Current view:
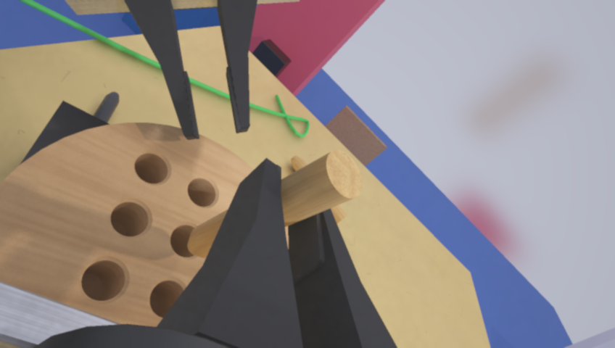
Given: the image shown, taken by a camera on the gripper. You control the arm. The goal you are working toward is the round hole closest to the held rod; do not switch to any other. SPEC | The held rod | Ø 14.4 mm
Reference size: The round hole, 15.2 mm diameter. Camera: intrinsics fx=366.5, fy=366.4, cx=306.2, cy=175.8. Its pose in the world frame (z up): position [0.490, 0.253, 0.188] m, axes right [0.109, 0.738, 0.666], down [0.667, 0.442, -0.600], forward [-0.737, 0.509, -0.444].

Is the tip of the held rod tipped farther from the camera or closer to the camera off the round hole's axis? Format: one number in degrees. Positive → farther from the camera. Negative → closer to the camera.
0

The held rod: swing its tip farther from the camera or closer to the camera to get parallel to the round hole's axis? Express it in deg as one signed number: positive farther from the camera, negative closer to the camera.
0

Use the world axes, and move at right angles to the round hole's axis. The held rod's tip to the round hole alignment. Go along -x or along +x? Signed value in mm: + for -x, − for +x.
4.8

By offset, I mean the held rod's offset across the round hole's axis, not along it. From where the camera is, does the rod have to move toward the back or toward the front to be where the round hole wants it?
back

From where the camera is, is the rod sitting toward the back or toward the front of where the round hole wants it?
front

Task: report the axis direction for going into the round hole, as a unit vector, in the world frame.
[-0.32, 0.00, -0.95]

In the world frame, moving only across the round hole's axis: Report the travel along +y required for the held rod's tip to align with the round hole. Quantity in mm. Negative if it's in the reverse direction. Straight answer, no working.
-0.5

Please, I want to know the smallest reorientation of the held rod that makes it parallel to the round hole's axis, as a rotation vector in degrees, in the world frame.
[0, 0, 0]

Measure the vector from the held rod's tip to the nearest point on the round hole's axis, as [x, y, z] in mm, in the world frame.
[-4.8, -0.5, 1.6]
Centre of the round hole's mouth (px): [187, 240]
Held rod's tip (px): [196, 245]
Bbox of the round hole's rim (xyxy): [171, 224, 202, 256]
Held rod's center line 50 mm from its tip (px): [264, 212]
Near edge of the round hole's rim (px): [173, 247]
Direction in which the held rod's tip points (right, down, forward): [-0.67, 0.35, 0.66]
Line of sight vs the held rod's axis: 29 deg
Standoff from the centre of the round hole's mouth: 10.3 mm
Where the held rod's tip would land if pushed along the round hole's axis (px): [185, 251]
